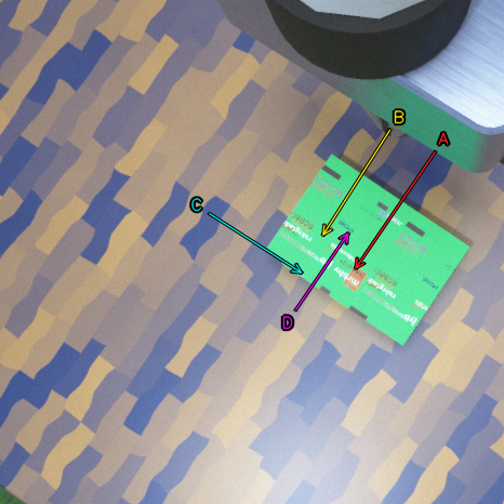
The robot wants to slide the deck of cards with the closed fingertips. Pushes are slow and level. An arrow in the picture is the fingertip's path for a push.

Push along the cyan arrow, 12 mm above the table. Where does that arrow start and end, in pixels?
From (209, 213) to (301, 272)

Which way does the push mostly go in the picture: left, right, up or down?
right

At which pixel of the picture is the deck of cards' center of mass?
(368, 251)

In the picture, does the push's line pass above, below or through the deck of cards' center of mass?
Below it

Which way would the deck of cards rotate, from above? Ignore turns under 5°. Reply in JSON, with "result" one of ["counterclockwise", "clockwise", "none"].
{"result": "counterclockwise"}
